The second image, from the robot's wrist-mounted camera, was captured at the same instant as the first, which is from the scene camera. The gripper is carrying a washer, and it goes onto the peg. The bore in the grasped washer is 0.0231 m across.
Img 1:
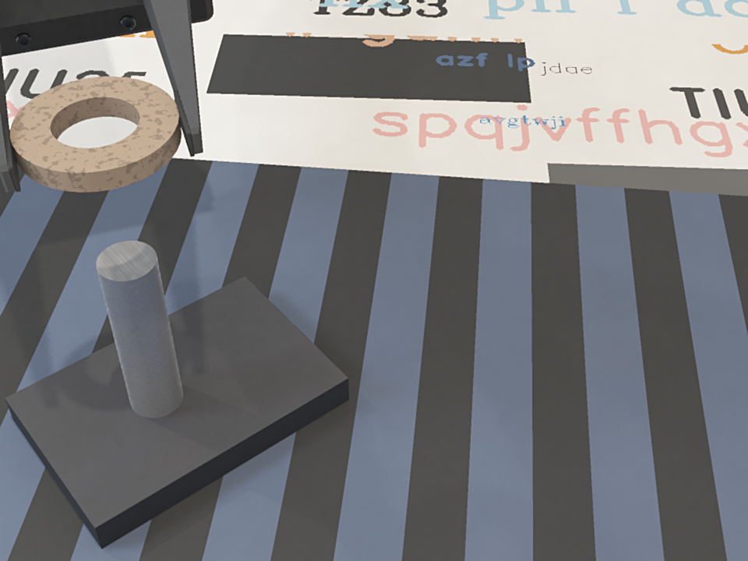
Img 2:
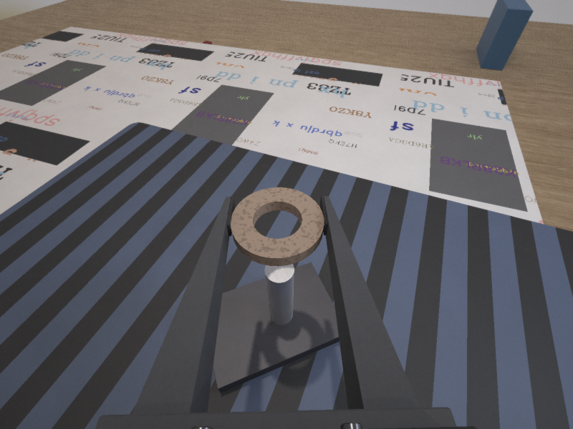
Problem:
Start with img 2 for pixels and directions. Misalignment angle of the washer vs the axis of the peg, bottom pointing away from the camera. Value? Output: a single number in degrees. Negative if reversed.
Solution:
0
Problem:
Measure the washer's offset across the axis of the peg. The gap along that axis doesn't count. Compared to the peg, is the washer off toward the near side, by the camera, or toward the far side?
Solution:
Toward the near side, 2.0 mm.
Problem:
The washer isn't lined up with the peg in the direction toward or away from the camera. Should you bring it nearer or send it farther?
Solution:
Farther
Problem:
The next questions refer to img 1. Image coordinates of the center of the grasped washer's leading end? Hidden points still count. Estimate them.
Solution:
(99, 141)
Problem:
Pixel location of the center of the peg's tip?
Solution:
(126, 260)
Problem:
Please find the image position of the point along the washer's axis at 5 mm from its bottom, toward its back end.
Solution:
(96, 126)
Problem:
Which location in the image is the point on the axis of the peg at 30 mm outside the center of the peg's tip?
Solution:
(108, 179)
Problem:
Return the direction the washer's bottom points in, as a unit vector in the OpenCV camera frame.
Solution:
[0.00, 0.72, 0.69]
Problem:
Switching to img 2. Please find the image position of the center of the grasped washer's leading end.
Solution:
(277, 227)
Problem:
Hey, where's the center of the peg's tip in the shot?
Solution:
(279, 269)
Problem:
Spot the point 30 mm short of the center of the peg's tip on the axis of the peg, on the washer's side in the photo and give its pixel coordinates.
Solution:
(278, 238)
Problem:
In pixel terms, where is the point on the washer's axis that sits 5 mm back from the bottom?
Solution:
(277, 221)
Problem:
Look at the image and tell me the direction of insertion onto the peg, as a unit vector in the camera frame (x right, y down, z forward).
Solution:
[0.00, 0.67, 0.74]
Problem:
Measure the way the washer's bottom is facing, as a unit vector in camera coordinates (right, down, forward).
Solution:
[0.00, 0.67, 0.74]
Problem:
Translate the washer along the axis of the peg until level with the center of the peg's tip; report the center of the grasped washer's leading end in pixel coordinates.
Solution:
(279, 272)
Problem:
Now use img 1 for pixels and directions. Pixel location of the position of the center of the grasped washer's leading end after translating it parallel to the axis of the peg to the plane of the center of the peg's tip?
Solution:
(125, 256)
